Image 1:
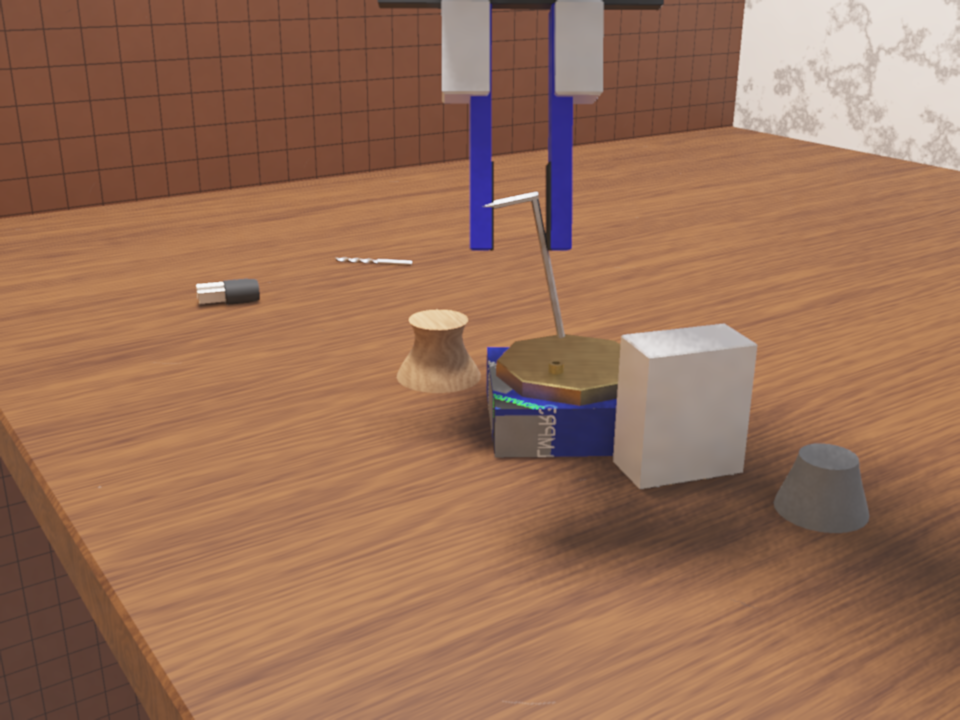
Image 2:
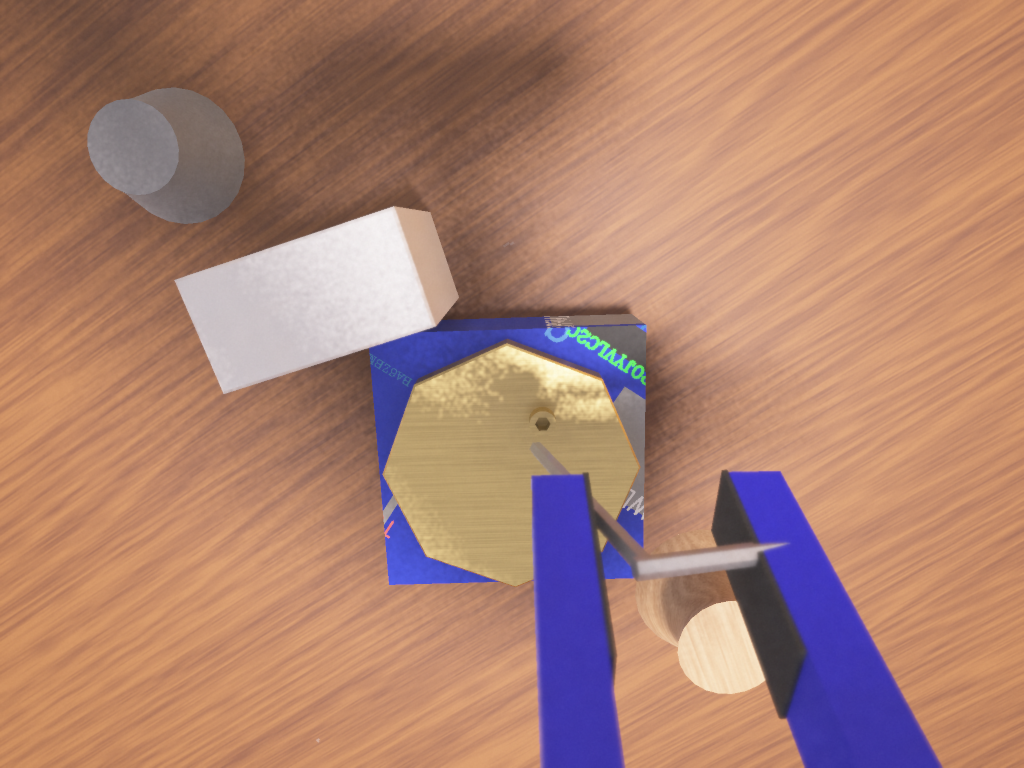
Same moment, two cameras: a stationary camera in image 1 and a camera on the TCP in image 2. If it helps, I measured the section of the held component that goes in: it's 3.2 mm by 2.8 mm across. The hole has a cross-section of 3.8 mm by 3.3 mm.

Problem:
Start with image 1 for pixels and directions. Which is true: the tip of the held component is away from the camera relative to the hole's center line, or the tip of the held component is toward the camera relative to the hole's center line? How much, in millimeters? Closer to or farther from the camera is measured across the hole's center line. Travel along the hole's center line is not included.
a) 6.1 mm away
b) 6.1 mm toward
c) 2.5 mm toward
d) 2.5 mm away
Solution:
d
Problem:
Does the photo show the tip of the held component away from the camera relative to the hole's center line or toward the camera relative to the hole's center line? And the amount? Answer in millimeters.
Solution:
2.5 mm away
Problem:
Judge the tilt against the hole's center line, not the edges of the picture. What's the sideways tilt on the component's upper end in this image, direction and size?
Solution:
Left, 12°
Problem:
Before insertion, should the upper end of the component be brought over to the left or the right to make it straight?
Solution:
right
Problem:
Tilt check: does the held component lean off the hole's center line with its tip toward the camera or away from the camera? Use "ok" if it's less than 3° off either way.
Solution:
away
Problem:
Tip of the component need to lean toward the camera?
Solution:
Yes
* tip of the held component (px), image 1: (561, 336)
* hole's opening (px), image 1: (556, 362)
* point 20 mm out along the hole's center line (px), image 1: (558, 317)
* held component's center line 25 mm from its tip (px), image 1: (550, 282)
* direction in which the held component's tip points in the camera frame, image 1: [0.20, 0.88, 0.42]
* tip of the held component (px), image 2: (536, 448)
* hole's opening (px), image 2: (542, 424)
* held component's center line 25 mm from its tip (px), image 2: (568, 482)
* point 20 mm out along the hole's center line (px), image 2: (546, 451)
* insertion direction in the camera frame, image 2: [0.00, -0.23, 0.97]
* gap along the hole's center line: 10.8 mm
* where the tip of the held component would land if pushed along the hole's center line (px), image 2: (534, 433)
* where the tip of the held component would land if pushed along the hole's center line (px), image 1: (560, 360)
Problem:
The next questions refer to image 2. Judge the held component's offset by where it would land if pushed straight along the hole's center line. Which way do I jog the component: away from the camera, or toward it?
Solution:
toward
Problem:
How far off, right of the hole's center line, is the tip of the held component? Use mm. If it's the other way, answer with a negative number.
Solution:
-2.1
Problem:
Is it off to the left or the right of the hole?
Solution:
left
